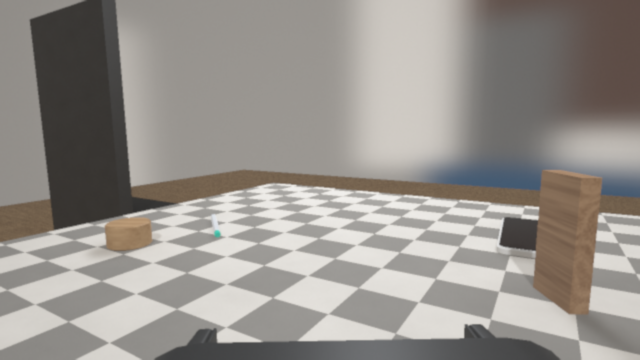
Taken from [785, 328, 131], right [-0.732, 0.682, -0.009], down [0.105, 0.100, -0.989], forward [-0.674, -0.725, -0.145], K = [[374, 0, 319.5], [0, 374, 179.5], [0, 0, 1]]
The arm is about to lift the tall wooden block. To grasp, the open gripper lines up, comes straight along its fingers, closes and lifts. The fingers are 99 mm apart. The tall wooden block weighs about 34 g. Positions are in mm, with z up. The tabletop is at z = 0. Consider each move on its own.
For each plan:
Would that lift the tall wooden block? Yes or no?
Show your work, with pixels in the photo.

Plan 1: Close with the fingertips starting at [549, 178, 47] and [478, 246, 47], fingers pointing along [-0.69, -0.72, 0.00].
Open fingertips: [415, 237] and [548, 237]
Their height above the table: 47 mm
Way in: a finger hits the tall wooden block at [574, 252].
Answer: No

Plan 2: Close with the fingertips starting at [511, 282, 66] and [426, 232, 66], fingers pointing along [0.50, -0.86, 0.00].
Open fingertips: [599, 230] and [550, 199]
Their height above the table: 66 mm
Way in: clear.
The fingers overlap it by 9 mm from their tips.
They meet a corner or a slope.
That's too steep for friction to hold.
Answer: No
